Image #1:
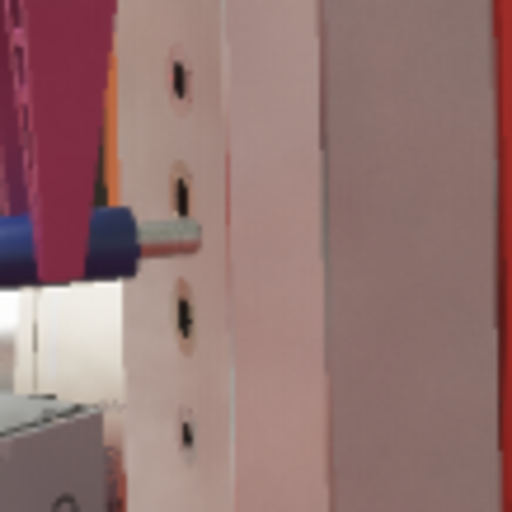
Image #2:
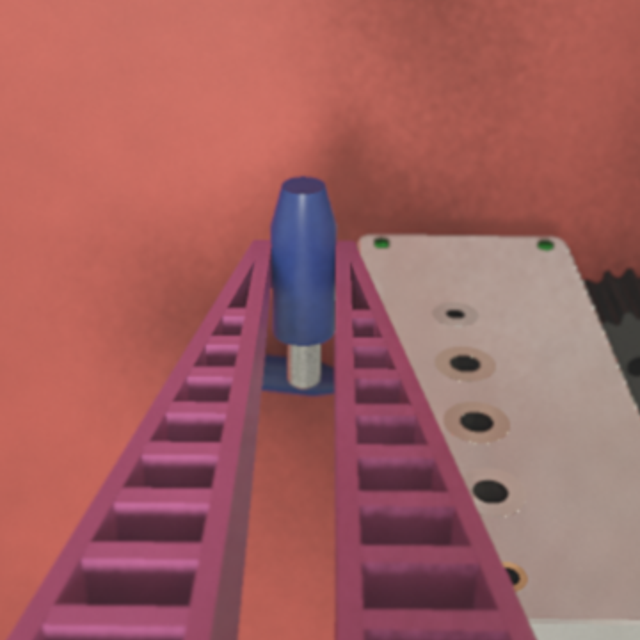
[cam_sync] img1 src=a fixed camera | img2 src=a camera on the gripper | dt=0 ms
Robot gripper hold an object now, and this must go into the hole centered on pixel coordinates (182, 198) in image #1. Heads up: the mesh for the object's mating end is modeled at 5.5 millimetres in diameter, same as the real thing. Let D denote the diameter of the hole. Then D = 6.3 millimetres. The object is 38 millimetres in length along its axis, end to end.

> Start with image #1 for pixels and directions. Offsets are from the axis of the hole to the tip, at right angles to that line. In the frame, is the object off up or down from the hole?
down

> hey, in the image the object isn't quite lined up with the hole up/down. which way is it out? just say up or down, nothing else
down

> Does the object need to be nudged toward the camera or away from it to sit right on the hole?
Away from it

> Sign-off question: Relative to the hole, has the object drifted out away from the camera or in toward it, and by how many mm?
In toward the camera, 31 mm

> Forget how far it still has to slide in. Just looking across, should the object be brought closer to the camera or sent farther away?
farther away
